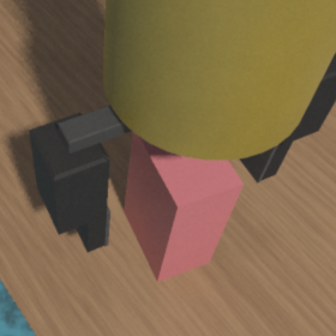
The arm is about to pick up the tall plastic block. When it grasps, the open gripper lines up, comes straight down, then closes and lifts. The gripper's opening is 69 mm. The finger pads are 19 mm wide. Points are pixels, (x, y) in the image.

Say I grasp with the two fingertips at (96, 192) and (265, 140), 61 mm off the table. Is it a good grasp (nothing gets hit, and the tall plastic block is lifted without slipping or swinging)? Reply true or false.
true
